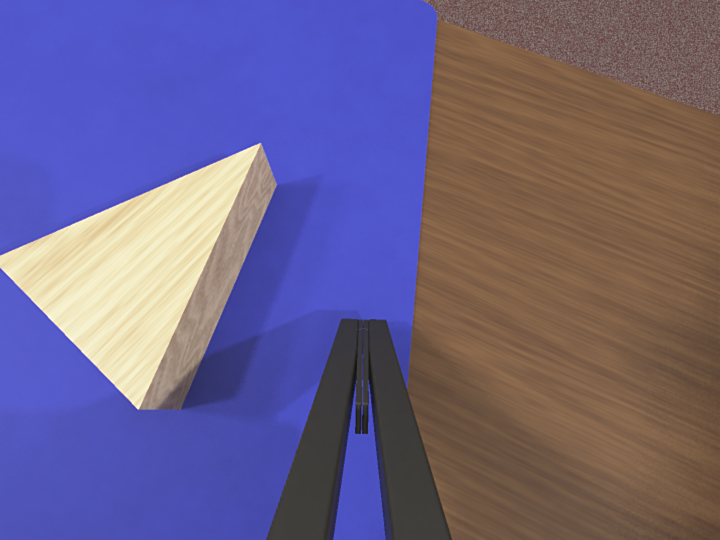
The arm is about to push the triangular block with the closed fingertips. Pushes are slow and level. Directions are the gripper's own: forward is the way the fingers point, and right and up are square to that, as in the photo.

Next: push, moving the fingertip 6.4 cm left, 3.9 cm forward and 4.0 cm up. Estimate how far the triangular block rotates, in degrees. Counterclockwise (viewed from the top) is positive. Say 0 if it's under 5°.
32

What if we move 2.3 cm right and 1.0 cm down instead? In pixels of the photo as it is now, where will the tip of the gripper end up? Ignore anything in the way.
(424, 356)

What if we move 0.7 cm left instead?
(342, 331)

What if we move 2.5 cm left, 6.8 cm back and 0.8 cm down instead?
(243, 535)
